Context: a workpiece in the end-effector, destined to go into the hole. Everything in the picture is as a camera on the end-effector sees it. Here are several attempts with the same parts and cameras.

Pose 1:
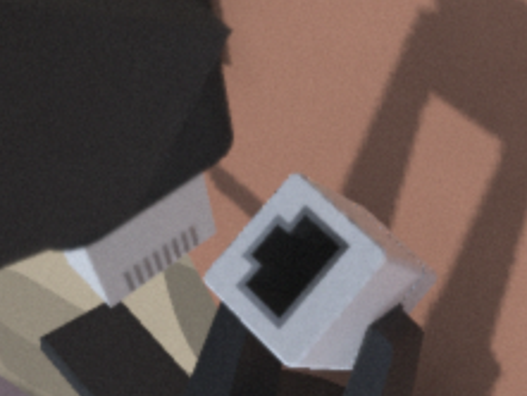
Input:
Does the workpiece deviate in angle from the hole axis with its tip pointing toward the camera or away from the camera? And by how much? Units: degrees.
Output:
away, 13 deg
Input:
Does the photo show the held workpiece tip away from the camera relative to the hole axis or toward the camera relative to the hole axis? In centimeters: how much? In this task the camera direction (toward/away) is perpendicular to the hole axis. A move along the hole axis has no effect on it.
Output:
away, 0.03 cm
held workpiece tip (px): (145, 249)

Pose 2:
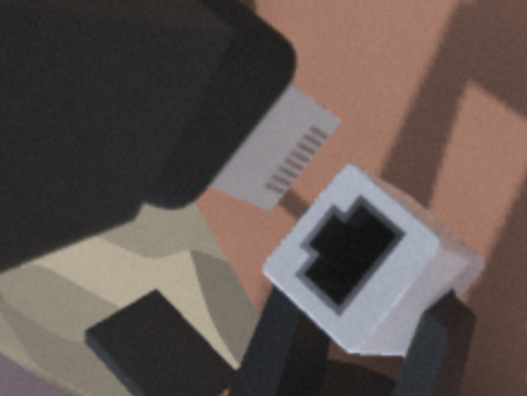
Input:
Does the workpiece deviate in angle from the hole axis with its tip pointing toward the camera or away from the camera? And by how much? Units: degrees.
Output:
toward, 3 deg
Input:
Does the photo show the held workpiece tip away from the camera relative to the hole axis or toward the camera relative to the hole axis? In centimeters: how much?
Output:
toward, 0.14 cm
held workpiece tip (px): (286, 148)
